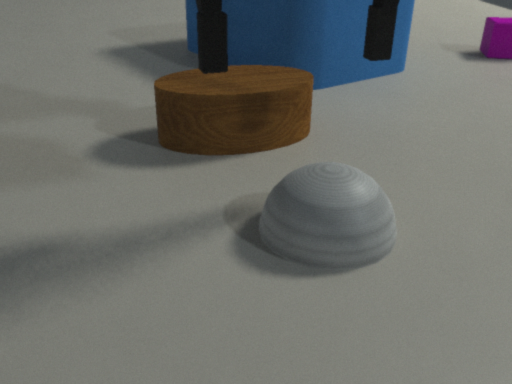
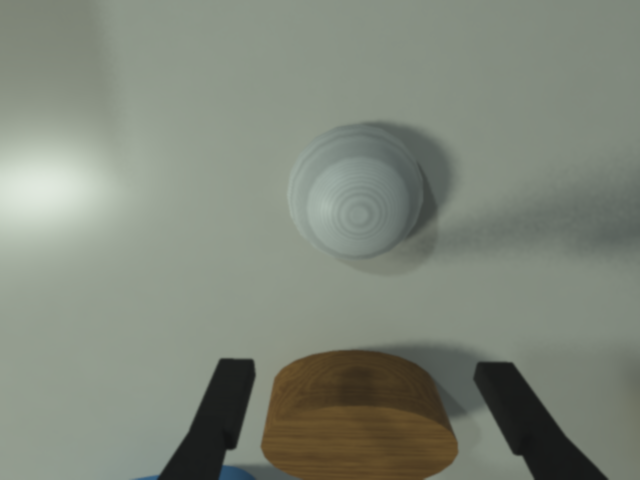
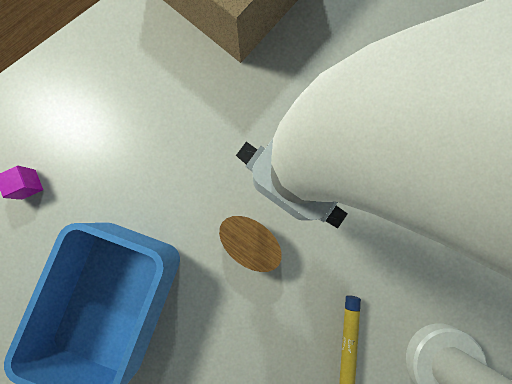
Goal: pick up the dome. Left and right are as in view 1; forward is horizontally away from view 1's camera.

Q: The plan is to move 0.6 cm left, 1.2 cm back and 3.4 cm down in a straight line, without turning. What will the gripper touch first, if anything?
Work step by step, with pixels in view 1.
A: Path of the gripper's tip: (299, 64) to (282, 156)
Height above the table: 5.6 cm to 2.2 cm
Nothing is in the way.
Answer: Nothing
